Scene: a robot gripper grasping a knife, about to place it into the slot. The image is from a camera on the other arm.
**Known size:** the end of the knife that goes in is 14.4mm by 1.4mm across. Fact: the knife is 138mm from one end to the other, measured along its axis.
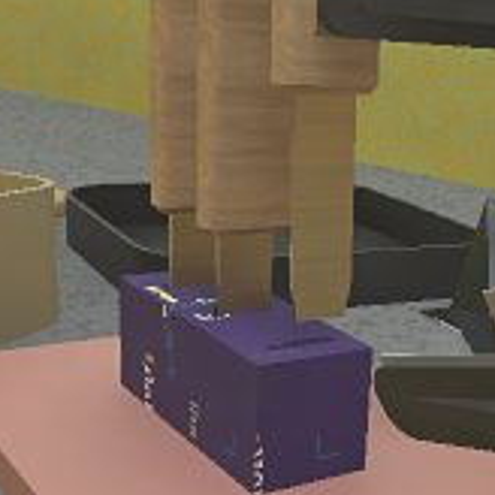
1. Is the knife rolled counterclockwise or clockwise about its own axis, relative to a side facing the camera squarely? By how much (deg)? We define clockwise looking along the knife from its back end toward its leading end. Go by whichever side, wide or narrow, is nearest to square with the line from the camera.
counterclockwise, 29°
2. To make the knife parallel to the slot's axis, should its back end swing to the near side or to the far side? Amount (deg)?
near side, 1°
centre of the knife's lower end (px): (320, 318)
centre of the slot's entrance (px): (299, 342)
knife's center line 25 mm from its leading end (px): (322, 207)
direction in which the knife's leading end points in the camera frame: [-0.06, 0.95, 0.30]
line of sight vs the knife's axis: 74°
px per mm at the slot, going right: 4.5
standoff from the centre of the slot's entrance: 6.5 mm
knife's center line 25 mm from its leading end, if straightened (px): (325, 207)
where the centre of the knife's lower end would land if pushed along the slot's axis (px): (318, 346)
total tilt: 2°
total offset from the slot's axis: 4.8 mm
